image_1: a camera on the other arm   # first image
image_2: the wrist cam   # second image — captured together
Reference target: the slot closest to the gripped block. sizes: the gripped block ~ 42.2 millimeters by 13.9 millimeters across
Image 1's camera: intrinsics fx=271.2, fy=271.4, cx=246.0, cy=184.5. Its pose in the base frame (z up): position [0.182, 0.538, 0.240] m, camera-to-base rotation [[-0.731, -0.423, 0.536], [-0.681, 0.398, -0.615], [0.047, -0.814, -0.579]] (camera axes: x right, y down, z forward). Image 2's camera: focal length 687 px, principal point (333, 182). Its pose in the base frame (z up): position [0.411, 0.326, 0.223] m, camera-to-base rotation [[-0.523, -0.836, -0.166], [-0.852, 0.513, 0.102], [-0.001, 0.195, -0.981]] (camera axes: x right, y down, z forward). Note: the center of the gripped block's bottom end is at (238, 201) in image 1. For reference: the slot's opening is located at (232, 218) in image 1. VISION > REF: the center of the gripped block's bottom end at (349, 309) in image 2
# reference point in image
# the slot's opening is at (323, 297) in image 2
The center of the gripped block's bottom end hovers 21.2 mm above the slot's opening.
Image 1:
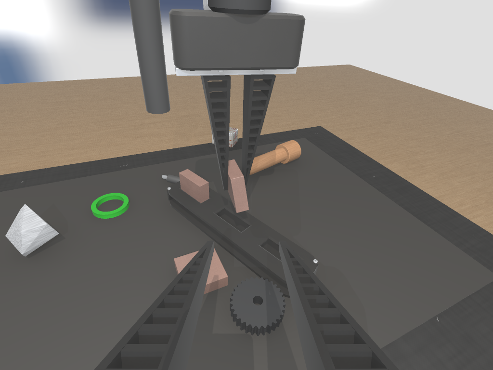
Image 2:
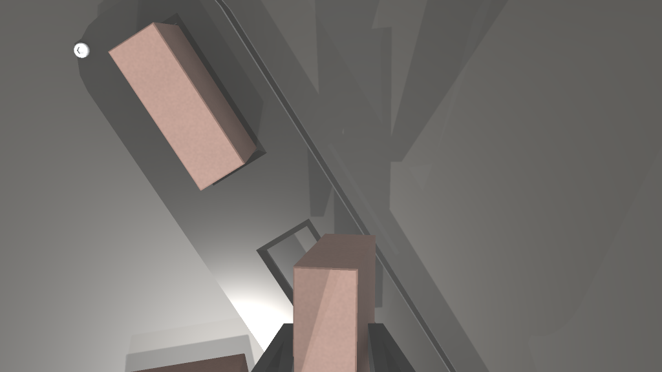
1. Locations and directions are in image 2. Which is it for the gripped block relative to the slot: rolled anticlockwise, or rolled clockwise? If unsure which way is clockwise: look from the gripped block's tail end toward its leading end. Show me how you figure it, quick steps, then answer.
Across its leading end, its midline runs from (324, 308) to (374, 311)
Matched to the slot, that would run from (328, 321) to (371, 297)
So it's rolled about 32° clockwise
Answer: clockwise

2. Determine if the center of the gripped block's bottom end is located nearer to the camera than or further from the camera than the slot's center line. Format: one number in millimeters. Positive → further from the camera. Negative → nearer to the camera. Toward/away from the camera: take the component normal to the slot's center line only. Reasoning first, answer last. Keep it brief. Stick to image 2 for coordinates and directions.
Image 2: leading end at (349, 309), slot at (323, 297)
Image 1: leading end at (238, 201), slot at (232, 218)
Let g be the gap along the axis, d the offset away from image 2's camera, and s the offset to the right in image 2
s ≈ 7.6 mm
In image 2 it looks 3.0 mm out along the axis: 0.35 g + 0.93 d - 0.05 s = 3.0
In image 1 it looks 19.8 mm out along the axis: 0.74 g - 0.65 d + 0.17 s = 19.8
Solving: g = 21.2 mm, d = -4.3 mm
Answer: -4.3

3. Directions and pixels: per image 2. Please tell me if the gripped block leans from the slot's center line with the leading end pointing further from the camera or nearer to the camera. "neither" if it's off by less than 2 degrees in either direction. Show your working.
Leading end at (349, 309)
30 mm back along its center line: (333, 345)
If it were straight, that would be at (352, 358)
The difference has a component of 12.4 px nearer to the camera
At about 4.0 px/mm, that's 12.4 / 4.0 = 3.1 mm
Its tail end leans asin(3.1 / 30) = 6° that way, so its leading end points further from the camera
Answer: further

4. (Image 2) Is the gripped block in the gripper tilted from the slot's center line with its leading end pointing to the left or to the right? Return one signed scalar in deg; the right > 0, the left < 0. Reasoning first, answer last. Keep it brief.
Leading end at (349, 309)
30 mm back along its center line: (333, 345)
If it were straight, that would be at (352, 358)
The difference has a component of 19.1 px to the left
At about 4.3 px/mm, that's 19.1 / 4.3 = 4.4 mm
Its tail end leans asin(4.4 / 30) = 8° that way, so its leading end points to the right
Answer: 8
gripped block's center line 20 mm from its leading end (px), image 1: (235, 186)
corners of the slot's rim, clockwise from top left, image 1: (215, 212), (224, 207), (250, 224), (241, 231)
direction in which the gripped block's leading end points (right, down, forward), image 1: [0.13, 0.84, 0.53]
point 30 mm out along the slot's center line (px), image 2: (321, 338)
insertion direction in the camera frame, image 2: [0.00, -0.19, 0.98]
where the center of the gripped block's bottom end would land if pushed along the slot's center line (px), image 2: (348, 283)
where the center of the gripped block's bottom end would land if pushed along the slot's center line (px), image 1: (237, 215)
